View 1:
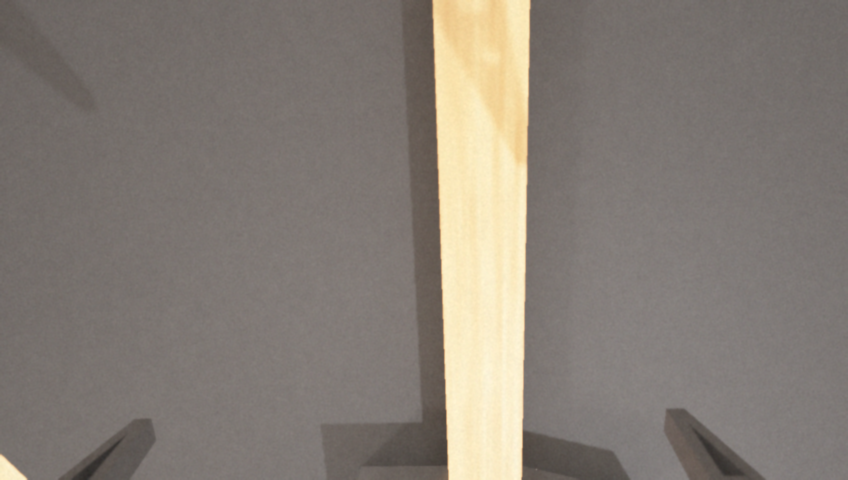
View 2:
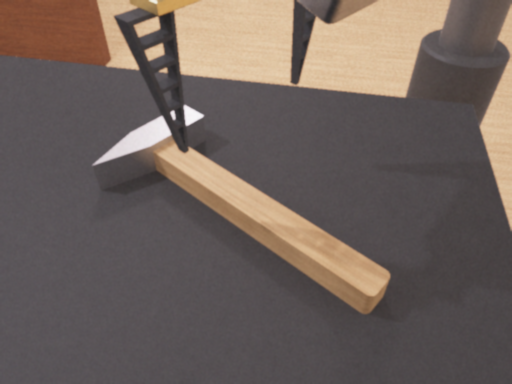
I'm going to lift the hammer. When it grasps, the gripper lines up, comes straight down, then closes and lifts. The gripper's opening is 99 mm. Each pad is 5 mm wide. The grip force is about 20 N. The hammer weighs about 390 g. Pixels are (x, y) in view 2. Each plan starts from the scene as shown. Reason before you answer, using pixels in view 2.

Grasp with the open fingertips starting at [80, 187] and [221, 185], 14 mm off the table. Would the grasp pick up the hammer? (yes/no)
Way in: a finger hits the hammer at [226, 183].
Answer: no

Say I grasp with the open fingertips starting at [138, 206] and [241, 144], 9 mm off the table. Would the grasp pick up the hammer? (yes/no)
Way in: clear.
The fingers overlap it by 9 mm from their tips.
Width at the pads: 21 mm
Once gripped, the pads press on it head-on.
Weight: about 390 g
Center of mass: [168, 150], 32 mm horizontally from the middle of where it's gripped
The pads can hold that.
Answer: yes
